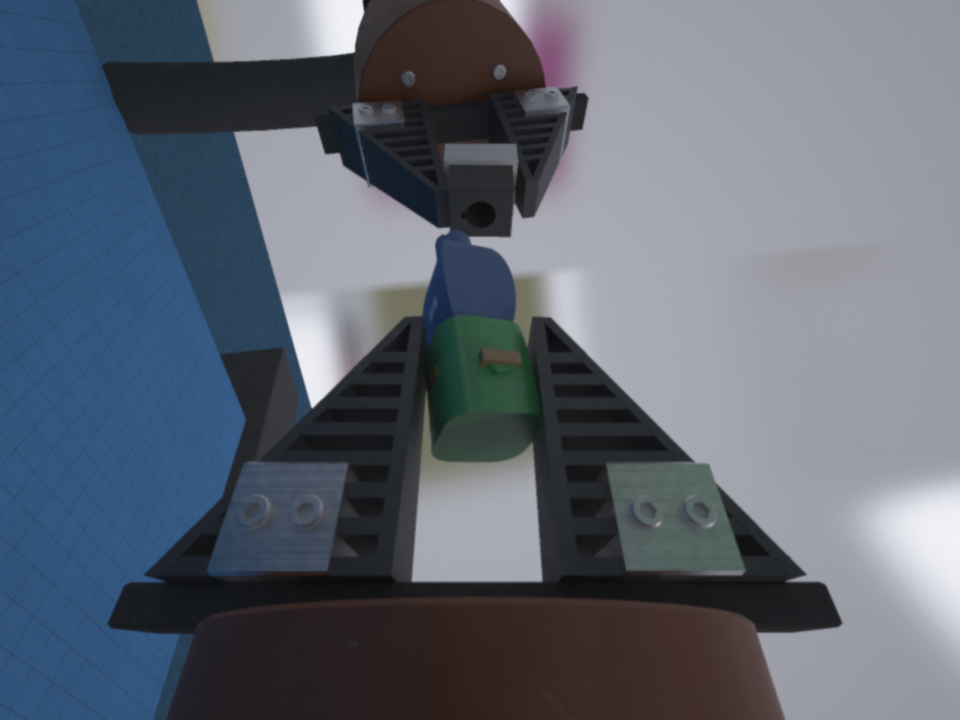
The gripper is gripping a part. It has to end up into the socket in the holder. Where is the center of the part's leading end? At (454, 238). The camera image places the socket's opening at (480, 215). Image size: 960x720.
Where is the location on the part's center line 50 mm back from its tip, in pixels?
(477, 375)
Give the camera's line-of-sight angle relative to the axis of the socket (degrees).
34.5°
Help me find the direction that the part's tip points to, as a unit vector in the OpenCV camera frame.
[-0.14, -0.80, 0.59]
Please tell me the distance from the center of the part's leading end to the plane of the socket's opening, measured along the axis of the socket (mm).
9 mm
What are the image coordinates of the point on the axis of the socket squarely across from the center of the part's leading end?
(480, 234)
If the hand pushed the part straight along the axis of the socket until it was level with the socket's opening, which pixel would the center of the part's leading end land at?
(455, 219)
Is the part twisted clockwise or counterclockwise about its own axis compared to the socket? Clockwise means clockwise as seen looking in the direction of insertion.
Clockwise
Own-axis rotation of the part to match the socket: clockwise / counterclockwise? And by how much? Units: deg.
Counterclockwise, 18.7°
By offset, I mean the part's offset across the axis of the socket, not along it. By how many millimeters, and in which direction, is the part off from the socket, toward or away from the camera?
2 mm away from the camera
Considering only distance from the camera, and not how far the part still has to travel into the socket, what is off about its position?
It is too far from the camera
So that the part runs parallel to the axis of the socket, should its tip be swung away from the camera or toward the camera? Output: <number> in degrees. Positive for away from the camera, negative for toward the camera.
-0.6
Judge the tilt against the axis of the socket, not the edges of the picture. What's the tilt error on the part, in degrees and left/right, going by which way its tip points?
7.8° left
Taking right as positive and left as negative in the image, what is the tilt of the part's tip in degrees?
-7.8°
